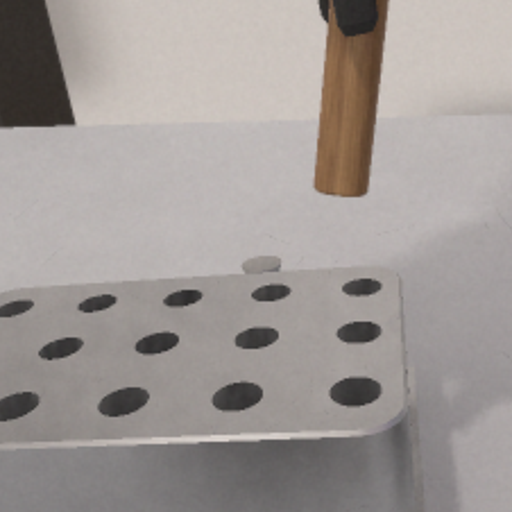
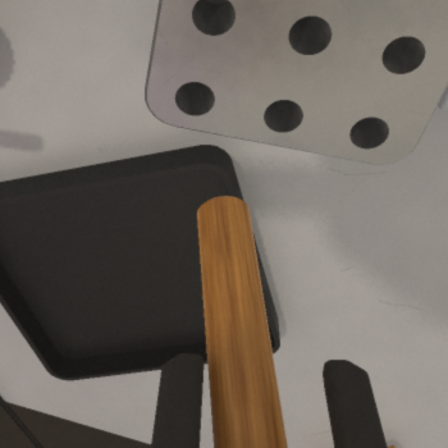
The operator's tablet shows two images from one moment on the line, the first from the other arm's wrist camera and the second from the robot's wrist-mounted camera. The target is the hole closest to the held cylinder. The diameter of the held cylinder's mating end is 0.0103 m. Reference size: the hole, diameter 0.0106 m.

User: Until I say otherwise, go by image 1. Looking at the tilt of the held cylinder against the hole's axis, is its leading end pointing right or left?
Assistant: left
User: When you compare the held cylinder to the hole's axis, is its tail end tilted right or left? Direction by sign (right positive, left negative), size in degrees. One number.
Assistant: 11
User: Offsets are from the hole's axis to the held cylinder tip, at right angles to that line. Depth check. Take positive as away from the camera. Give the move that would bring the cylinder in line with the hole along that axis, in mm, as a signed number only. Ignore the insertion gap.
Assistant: -8.3
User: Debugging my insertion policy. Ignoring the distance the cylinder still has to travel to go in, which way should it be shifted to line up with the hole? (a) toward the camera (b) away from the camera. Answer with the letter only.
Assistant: a
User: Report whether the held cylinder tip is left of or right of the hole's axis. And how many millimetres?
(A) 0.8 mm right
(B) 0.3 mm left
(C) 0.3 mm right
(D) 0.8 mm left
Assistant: A
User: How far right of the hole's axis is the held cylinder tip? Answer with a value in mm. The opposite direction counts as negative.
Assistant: 0.8
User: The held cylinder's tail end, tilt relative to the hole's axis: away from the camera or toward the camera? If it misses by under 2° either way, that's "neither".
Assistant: away
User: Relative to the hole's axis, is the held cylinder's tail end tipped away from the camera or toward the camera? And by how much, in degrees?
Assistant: away, 8°
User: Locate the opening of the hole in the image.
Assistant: (355, 391)
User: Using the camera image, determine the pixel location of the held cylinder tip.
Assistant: (340, 192)
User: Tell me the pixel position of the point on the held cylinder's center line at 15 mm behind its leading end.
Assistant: (348, 111)
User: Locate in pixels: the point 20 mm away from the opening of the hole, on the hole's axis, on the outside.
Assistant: (346, 302)
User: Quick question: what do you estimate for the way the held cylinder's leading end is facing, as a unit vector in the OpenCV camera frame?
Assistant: [-0.09, 0.96, 0.28]
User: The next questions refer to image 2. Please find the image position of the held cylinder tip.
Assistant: (222, 209)
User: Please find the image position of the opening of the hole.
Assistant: (194, 99)
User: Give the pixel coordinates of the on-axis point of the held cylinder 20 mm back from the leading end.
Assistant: (234, 310)
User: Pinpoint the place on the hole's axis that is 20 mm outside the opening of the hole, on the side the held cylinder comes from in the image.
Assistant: (189, 144)
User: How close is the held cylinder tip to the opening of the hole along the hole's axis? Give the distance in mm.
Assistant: 39.0 mm
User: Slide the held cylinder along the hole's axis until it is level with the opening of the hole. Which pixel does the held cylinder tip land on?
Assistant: (225, 105)
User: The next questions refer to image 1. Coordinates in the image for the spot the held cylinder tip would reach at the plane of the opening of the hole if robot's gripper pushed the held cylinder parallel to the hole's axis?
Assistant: (357, 368)
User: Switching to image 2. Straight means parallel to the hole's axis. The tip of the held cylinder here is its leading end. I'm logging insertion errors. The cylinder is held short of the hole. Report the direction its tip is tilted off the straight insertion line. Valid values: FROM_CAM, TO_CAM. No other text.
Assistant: TO_CAM
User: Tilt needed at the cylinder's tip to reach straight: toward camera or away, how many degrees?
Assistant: Away, 12°
